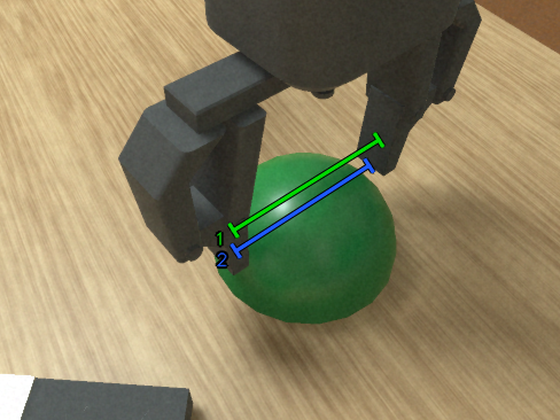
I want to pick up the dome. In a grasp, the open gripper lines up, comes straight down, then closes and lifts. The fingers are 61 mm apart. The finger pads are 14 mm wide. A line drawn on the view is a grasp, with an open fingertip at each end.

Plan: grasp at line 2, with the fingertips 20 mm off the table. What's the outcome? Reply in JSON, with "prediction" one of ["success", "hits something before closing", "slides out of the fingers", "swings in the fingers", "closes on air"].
{"prediction": "slides out of the fingers"}
